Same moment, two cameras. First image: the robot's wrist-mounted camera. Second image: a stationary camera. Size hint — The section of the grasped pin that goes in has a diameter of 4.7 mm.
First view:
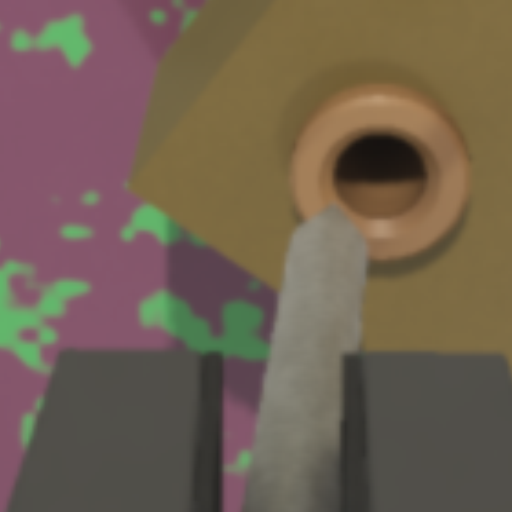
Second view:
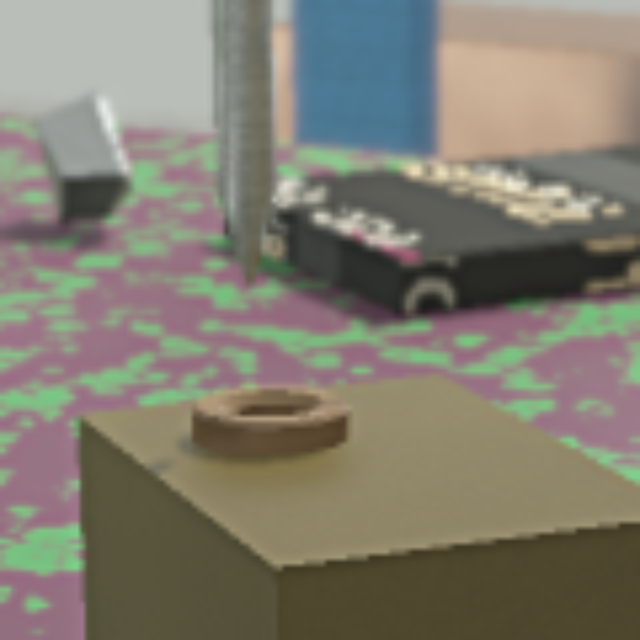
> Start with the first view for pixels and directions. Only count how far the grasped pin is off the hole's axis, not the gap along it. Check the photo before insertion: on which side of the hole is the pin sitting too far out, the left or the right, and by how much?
The left, 3 mm
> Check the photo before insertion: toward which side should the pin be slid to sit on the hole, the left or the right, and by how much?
The right, 3 mm
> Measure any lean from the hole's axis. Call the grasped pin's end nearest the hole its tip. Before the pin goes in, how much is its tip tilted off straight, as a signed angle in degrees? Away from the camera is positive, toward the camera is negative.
+2°
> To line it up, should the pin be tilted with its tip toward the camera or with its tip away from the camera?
Tilt it 2° with its tip toward the camera.
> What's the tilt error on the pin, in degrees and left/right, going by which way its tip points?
2° right
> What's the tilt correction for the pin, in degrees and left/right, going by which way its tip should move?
2° left
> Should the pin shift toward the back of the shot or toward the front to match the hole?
Toward the back
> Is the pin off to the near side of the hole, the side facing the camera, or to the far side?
near
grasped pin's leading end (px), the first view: (334, 208)
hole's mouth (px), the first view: (379, 182)
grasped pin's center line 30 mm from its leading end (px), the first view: (303, 432)
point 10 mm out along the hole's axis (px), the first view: (380, 246)
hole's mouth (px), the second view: (270, 403)
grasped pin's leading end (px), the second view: (250, 283)
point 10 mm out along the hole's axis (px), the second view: (268, 272)
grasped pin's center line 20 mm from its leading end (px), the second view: (243, 12)
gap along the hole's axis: 9 mm
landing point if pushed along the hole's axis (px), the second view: (252, 393)
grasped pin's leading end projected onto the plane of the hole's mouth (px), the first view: (336, 155)
